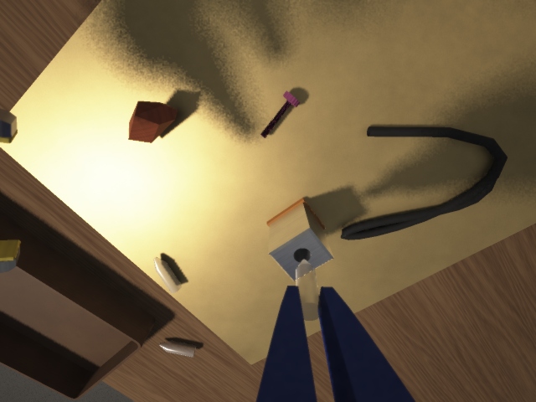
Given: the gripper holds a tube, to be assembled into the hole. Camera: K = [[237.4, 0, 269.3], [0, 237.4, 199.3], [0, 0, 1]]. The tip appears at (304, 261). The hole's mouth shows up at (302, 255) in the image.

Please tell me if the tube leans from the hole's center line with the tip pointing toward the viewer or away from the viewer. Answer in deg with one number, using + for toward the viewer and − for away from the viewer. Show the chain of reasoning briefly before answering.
Tip at (304, 261)
30 mm back along its center line: (308, 299)
If it were straight, that would be at (311, 300)
The difference has a component of 0.9 px toward the viewer
At about 1.63 px/mm, that's 0.9 / 1.63 = 0.6 mm
Its tail end leans asin(0.6 / 30) = 1° that way, so its tip points away from the viewer
So: -1
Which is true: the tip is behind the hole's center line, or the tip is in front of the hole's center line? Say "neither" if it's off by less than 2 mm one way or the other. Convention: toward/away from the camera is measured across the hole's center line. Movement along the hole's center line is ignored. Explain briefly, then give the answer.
Tip at (304, 261), hole at (302, 255)
Gap along the axis ≈ 14.7 mm
Pushed straight in, it lands at (301, 247)
Its miss has a component of 8.1 px toward the viewer
Scale that way ≈ 1.3 px/mm
Offset = 8.1 / 1.3 = 6.2 mm
So: In front
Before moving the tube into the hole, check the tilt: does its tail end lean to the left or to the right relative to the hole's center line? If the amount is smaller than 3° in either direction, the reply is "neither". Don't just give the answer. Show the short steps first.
Tip at (304, 261)
30 mm back along its center line: (308, 299)
If it were straight, that would be at (311, 300)
The difference has a component of 2.8 px to the left
At about 2.13 px/mm, that's 2.8 / 2.13 = 1.3 mm
Its tail end leans asin(1.3 / 30) = 2° that way, so its tip points to the right
So: neither
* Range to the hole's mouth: 16.2 cm
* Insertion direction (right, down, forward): [0.02, -0.37, 0.93]
